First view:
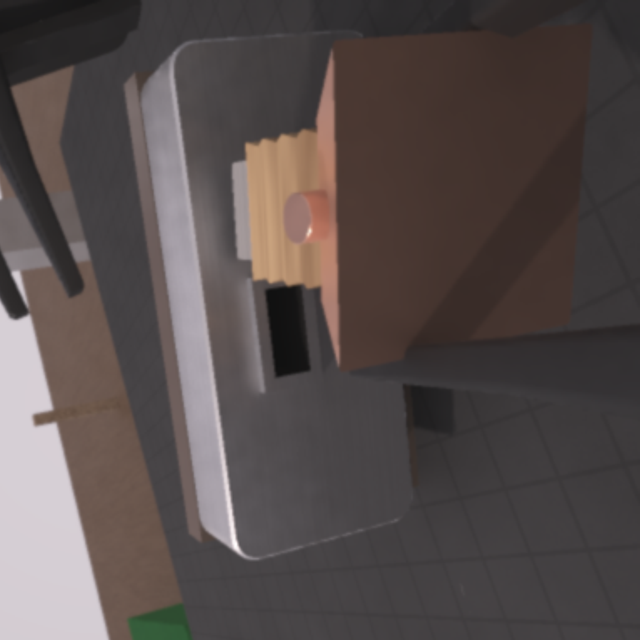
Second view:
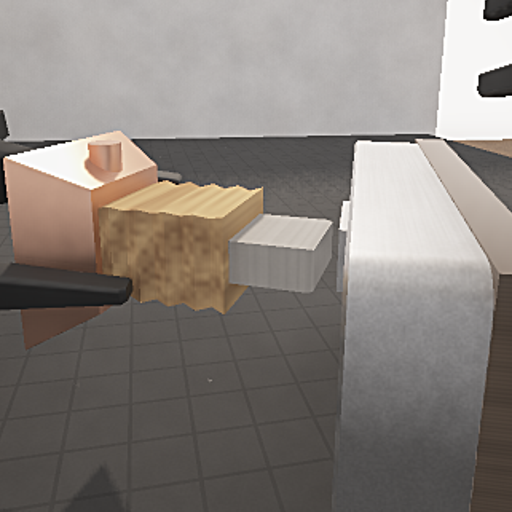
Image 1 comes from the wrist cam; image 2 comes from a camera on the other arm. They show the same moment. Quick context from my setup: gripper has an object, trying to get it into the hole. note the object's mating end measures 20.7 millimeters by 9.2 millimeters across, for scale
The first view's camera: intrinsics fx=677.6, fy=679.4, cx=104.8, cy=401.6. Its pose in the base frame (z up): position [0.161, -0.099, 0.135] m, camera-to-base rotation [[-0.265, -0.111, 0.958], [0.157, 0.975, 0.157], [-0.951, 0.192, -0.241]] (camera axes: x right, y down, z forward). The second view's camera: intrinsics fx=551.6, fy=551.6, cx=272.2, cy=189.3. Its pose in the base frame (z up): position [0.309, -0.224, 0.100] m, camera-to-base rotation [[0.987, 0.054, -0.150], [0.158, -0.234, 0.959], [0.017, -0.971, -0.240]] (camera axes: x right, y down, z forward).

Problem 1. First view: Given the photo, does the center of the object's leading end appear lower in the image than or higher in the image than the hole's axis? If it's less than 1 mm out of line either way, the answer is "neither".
Higher

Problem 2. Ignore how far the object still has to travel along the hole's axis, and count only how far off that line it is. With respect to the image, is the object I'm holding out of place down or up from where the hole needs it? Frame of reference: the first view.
up
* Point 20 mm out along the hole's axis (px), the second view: (266, 237)
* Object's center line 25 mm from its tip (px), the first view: (316, 206)

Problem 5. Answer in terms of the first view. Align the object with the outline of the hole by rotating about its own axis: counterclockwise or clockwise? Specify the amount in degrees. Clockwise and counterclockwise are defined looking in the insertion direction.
Counterclockwise, 0.1 degrees
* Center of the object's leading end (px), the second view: (323, 254)
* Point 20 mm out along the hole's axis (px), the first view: (337, 331)
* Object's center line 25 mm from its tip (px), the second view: (214, 242)

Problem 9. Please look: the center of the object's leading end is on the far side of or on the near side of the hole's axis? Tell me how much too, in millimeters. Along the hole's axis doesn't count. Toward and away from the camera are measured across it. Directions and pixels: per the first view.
Near side, 7.5 mm
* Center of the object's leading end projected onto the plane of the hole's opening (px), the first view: (246, 211)

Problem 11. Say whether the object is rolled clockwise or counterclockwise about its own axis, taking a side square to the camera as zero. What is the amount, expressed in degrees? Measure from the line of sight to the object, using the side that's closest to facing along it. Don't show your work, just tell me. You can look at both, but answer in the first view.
Counterclockwise, 4.3 degrees
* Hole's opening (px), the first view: (288, 330)
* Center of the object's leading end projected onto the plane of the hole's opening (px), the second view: (336, 255)

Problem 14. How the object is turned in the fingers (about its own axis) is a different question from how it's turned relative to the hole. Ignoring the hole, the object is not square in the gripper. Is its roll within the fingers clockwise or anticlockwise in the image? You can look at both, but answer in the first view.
Anticlockwise

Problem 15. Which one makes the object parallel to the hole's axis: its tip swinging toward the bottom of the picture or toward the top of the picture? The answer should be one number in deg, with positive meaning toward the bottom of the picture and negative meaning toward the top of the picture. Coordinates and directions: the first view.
7.7

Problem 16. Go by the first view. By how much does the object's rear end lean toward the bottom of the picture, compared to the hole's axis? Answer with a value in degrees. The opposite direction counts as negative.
7.7
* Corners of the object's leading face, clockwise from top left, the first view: (231, 165), (267, 161), (271, 251), (237, 256)
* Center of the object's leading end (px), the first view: (252, 209)
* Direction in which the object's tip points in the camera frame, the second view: [0.96, 0.07, -0.28]
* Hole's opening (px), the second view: (340, 242)
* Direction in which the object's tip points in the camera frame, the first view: [-0.30, -0.24, 0.92]
